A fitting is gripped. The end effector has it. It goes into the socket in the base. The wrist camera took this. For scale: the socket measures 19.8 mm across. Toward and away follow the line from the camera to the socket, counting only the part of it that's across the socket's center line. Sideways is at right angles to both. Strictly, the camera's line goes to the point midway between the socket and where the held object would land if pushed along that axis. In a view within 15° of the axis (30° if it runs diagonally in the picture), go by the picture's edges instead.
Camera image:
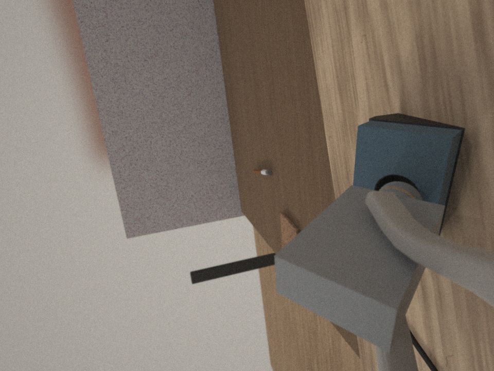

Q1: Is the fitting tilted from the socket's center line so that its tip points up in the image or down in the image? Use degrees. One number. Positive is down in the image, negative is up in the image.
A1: -6
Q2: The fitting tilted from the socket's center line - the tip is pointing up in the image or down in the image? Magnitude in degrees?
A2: 6° up
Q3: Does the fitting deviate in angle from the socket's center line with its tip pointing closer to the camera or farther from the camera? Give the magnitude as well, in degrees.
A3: 2° farther
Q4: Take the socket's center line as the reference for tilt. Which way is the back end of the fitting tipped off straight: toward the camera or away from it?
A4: The back end is tipped toward the camera.
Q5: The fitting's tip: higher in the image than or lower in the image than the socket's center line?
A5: Lower
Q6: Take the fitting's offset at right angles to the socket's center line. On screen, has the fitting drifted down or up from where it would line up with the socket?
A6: Down
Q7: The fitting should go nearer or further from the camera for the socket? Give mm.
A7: Further, 1.8 mm.
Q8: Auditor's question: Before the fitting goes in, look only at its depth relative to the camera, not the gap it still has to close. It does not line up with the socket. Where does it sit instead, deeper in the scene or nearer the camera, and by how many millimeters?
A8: Nearer the camera, 1.8 mm
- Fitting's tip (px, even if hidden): (399, 199)
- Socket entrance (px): (396, 195)
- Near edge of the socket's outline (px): (411, 182)
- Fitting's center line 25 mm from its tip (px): (381, 225)
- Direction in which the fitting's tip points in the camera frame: [0.65, -0.37, 0.67]
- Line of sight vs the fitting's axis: 29°
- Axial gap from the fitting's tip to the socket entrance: 3.5 mm
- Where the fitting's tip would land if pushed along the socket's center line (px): (402, 197)
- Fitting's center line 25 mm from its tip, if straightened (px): (374, 222)
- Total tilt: 6°
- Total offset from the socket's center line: 3.0 mm
